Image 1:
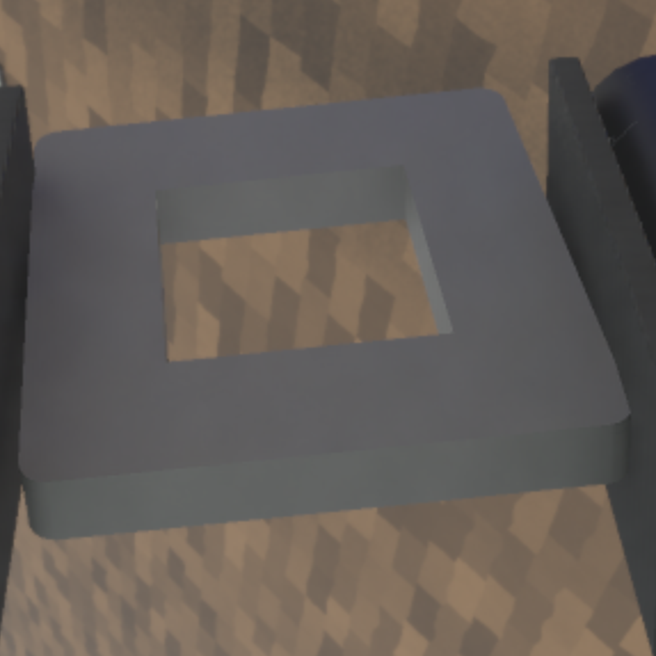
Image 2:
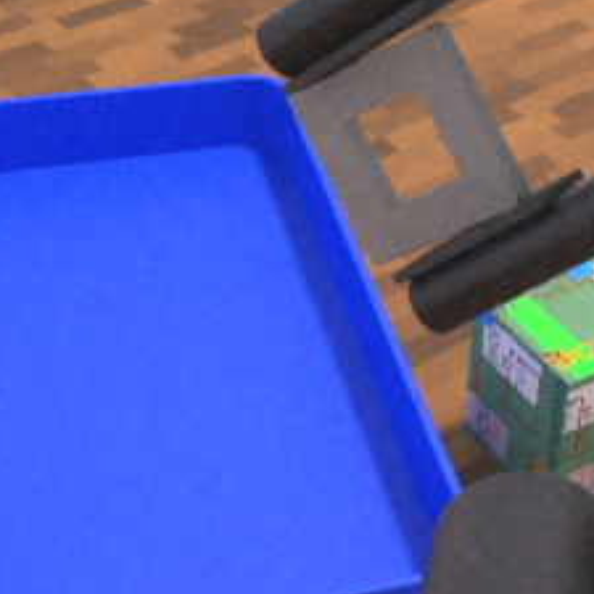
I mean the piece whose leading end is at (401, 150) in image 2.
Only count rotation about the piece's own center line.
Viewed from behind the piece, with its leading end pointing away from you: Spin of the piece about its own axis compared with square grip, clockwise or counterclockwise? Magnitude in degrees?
4° counterclockwise
